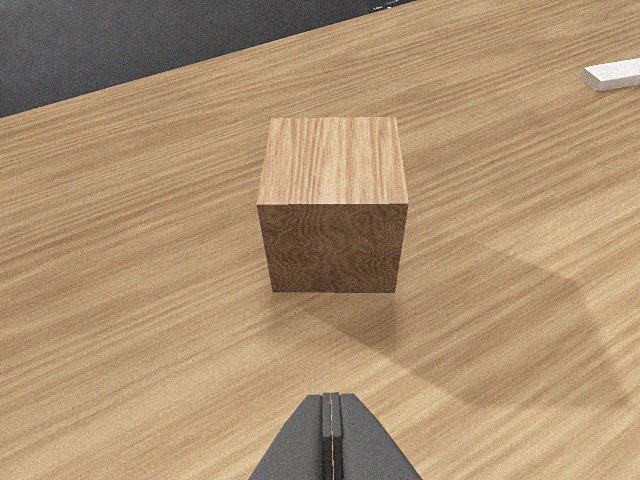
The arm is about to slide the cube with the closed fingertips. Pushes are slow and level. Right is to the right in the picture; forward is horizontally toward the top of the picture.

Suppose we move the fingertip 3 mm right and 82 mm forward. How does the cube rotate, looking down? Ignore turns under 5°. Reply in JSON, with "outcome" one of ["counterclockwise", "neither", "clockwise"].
{"outcome": "neither"}
